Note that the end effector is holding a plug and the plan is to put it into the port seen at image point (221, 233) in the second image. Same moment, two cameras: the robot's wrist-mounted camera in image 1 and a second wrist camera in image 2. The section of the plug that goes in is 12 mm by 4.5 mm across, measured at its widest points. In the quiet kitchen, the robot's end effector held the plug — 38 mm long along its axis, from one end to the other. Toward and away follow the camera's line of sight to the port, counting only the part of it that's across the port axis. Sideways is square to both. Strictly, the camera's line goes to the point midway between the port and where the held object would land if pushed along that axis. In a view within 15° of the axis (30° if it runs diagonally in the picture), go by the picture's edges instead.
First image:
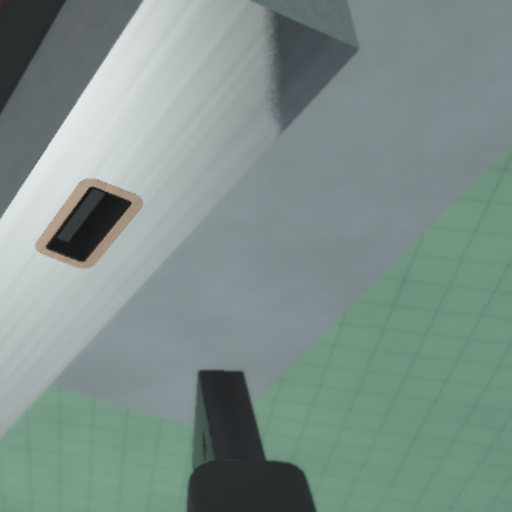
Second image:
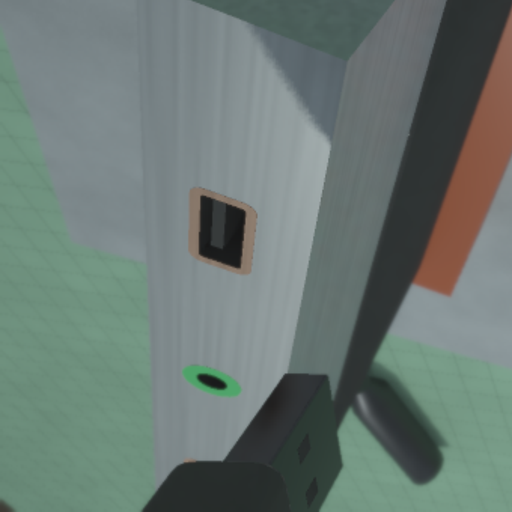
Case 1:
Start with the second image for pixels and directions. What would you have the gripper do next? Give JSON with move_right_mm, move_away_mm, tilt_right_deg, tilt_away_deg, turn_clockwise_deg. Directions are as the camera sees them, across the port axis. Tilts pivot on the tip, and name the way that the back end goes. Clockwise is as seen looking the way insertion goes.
{"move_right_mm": -18.3, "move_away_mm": -1.2, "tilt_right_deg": 5, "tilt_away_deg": 19, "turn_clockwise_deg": 24}
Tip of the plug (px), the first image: (216, 417)
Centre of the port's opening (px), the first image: (87, 225)
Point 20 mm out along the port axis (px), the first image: (62, 424)
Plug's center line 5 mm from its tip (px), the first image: (225, 462)
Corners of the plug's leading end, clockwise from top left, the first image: (197, 367), (243, 368), (235, 465), (190, 464)
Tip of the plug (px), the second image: (315, 419)
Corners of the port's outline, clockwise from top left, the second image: (200, 193), (246, 209), (241, 269), (198, 254)
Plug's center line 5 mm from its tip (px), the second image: (288, 463)
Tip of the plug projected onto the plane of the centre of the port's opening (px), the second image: (374, 308)
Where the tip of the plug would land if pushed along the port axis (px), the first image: (214, 303)
